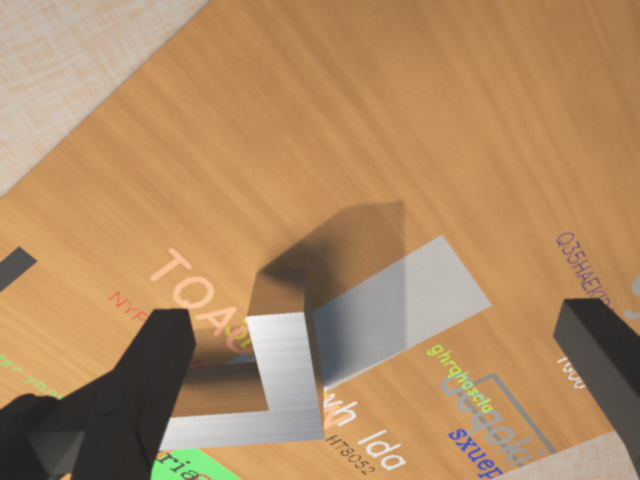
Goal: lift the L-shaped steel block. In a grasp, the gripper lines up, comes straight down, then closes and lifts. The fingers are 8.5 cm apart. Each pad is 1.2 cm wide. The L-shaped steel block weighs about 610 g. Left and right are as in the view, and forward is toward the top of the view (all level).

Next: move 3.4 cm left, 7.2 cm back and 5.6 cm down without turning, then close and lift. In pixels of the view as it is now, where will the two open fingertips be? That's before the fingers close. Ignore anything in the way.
(169, 368) and (369, 364)

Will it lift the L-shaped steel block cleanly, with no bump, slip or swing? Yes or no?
Yes
